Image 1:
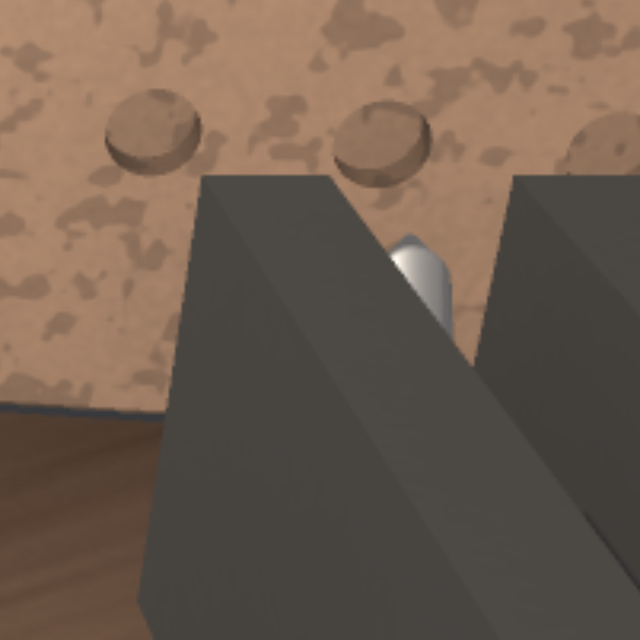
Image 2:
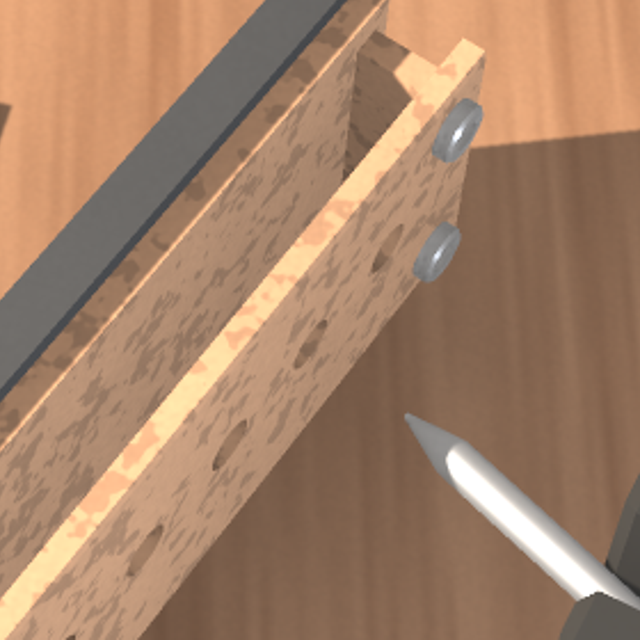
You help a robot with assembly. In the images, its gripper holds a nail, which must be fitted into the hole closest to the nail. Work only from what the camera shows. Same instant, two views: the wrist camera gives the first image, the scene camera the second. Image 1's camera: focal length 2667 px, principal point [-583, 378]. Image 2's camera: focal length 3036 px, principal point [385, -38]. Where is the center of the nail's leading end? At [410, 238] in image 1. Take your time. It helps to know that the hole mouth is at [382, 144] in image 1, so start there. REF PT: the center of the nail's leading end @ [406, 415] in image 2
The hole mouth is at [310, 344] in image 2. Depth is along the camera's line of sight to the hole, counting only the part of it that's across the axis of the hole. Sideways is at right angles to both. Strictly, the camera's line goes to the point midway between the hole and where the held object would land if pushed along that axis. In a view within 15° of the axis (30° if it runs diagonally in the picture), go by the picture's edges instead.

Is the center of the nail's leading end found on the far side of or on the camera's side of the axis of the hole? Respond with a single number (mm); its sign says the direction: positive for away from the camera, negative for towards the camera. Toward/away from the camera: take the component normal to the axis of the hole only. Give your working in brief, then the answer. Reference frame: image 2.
Image 2: leading end at [406, 415], hole at [310, 344]
Image 1: leading end at [410, 238], hole at [382, 144]
Let g be the gap along the axis, d the offset away from image 2's camera, and s the offset downward in image 2
s ≈ 0.7 mm
In image 2 it looks 10.7 mm out along the axis: 0.97 g + 0.23 d = 10.7
In image 1 it looks 5.0 mm out along the axis: 0.42 g + 0.9 d - 0.1 s = 5.0
Solving: g = 10.9 mm, d = 0.5 mm
Answer: 0.5
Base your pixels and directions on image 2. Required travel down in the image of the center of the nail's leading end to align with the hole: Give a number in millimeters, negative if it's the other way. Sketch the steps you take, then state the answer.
Leading end at [406, 415], hole at [310, 344]
Gap along the axis ≈ 10.8 mm
Pushed straight in, it lands at [307, 351]
Its miss has a component of 7.5 px down in the image
Scale that way ≈ 11.08 px/mm
Offset = 7.5 / 11.08 = 0.7 mm
Answer: -0.7
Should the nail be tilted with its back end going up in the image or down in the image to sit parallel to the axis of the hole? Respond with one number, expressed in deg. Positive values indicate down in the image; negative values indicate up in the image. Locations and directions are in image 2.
-9
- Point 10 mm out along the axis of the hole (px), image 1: [417, 218]
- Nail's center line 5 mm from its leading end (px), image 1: [410, 276]
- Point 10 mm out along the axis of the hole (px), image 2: [401, 403]
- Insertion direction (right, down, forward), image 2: [-0.83, -0.49, 0.28]
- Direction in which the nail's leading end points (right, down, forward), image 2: [-0.71, -0.60, 0.37]
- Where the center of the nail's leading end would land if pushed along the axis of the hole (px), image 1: [373, 158]
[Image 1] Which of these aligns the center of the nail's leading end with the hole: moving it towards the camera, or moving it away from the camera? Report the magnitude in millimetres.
Towards, 0.5 mm
